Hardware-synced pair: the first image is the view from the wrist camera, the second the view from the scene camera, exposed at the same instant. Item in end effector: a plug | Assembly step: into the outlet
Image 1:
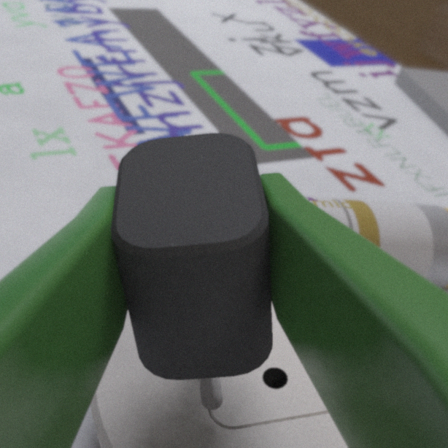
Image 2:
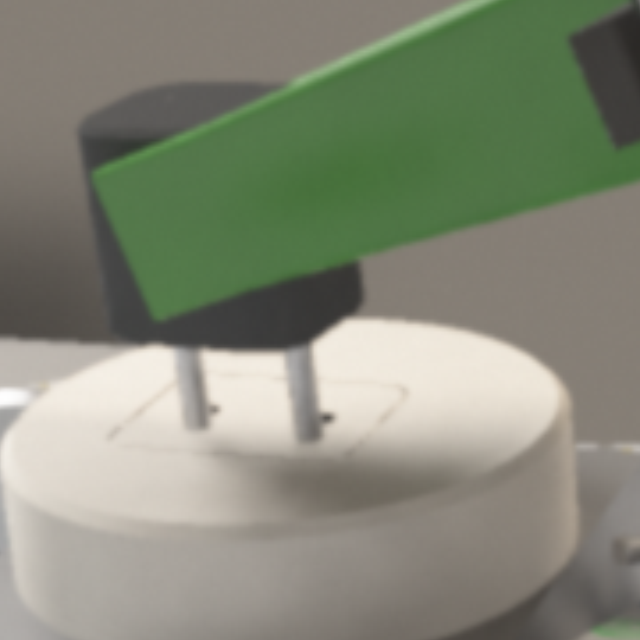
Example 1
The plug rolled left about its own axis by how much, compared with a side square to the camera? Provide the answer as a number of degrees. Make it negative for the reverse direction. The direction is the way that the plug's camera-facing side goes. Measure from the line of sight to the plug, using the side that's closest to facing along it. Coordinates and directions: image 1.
2.8

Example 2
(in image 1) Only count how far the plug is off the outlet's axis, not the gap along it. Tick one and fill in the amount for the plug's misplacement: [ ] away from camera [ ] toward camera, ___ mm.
Toward camera, 7.6 mm

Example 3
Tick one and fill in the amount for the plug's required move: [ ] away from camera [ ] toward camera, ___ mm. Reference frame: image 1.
Away from camera, 7.6 mm

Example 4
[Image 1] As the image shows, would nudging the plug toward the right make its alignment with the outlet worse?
No

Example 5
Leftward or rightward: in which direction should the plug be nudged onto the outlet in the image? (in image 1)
Rightward

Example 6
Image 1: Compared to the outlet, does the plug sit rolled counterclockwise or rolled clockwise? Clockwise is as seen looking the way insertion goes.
clockwise

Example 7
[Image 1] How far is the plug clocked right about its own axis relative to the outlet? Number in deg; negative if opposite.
-7.4

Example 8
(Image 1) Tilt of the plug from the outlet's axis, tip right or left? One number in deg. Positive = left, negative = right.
-1.3

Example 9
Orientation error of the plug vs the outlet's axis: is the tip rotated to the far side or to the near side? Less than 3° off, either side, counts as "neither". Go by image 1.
neither

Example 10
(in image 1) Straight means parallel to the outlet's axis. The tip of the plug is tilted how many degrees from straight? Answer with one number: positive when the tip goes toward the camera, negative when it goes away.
+1.9°

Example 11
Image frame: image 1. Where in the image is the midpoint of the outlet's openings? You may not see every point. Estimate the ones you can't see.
[263, 342]

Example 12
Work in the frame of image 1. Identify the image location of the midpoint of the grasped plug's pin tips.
[209, 364]

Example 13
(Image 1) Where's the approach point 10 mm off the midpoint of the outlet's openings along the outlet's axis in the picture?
[263, 314]

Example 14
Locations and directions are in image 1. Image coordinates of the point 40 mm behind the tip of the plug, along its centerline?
[191, 224]

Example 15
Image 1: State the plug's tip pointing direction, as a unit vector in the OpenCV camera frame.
[0.13, 0.82, 0.55]

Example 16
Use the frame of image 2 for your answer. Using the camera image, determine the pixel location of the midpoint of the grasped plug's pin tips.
[253, 433]

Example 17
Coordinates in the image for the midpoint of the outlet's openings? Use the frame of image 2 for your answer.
[259, 414]

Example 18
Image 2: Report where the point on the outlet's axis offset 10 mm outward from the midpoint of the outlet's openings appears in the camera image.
[253, 352]

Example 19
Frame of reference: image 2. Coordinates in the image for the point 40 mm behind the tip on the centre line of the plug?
[215, 169]

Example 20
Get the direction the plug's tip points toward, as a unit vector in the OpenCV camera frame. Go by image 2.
[0.13, 0.95, 0.27]

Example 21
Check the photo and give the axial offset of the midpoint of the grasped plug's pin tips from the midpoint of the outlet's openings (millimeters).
2.8 mm

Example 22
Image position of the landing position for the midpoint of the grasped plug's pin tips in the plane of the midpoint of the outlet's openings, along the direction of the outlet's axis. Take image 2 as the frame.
[255, 451]

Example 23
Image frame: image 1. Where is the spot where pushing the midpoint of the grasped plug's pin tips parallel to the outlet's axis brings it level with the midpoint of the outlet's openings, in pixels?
[210, 371]
